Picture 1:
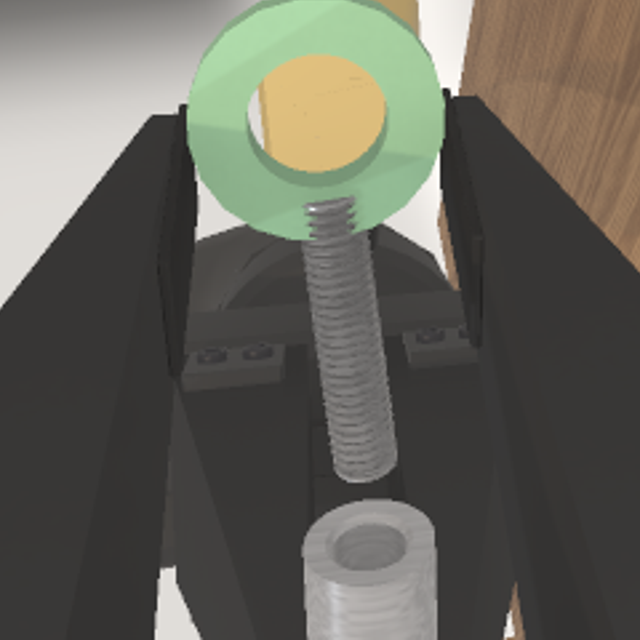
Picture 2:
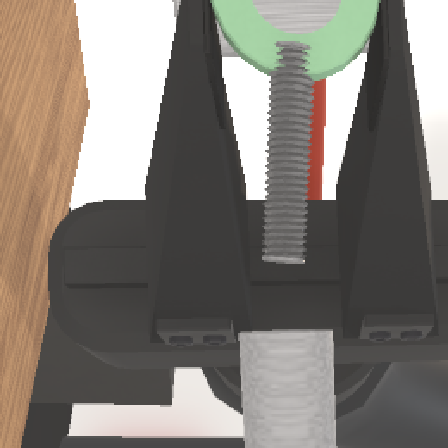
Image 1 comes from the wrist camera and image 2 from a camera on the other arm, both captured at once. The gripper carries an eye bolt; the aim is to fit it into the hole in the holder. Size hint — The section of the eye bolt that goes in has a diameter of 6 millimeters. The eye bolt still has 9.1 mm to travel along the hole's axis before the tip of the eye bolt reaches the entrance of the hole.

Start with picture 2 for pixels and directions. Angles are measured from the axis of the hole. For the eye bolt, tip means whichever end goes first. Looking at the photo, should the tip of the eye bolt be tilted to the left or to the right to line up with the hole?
To the right.
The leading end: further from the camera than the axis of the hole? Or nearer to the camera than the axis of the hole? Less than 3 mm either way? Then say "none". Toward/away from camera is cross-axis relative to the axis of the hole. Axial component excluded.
none
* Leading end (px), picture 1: (366, 463)
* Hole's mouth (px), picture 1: (369, 540)
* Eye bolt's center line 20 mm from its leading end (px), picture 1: (338, 264)
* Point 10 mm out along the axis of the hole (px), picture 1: (365, 446)
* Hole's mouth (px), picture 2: (286, 331)
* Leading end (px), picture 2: (283, 261)
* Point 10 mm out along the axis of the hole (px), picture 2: (282, 254)
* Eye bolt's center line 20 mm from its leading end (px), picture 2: (290, 104)
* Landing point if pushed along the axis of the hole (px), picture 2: (286, 331)
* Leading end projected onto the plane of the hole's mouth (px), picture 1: (369, 550)
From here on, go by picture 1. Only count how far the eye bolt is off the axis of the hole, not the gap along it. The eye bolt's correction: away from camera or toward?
Away from the camera.
